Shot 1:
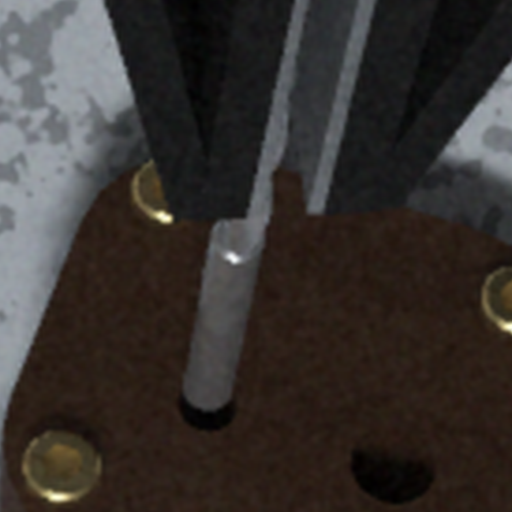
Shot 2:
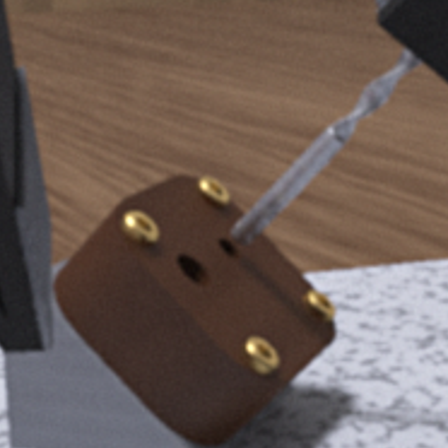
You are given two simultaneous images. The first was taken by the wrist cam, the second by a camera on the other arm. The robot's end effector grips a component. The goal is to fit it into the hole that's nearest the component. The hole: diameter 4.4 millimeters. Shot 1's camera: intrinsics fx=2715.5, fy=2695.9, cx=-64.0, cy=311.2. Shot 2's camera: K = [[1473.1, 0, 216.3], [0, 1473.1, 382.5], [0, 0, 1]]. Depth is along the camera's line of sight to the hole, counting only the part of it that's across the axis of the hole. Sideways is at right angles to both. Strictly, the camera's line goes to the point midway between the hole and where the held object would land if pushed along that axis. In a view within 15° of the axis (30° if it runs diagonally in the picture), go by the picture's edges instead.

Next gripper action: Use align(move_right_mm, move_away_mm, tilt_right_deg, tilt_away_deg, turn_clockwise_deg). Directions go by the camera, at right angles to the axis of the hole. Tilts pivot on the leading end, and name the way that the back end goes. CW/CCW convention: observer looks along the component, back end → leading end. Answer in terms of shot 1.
align(0.2, 0.0, 0, 0, 0)
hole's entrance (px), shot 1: [207, 404]
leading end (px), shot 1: [207, 390]
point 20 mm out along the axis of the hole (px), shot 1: [234, 271]
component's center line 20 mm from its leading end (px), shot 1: [234, 255]
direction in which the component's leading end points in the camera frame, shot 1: [0.00, 0.47, 0.88]
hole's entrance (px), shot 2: [229, 248]
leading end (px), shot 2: [238, 238]
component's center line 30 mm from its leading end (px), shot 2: [373, 96]
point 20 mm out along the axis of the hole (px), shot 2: [316, 157]
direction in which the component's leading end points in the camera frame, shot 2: [-0.62, 0.62, 0.48]
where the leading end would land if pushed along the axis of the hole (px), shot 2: [229, 248]
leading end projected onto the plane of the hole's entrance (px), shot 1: [204, 403]
